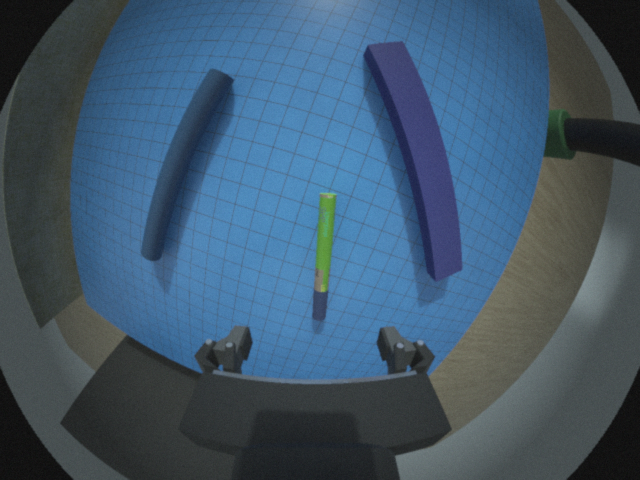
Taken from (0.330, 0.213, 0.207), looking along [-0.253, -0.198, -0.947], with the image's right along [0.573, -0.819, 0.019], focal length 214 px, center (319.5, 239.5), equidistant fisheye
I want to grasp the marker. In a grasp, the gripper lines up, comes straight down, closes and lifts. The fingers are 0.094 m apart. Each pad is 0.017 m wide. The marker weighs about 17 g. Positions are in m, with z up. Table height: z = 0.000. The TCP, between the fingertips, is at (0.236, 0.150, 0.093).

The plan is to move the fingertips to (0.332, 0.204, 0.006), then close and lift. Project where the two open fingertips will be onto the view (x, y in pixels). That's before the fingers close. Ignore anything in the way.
(275, 174) and (375, 176)

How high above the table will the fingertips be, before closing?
0.006 m

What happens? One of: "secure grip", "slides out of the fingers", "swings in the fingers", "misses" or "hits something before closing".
misses
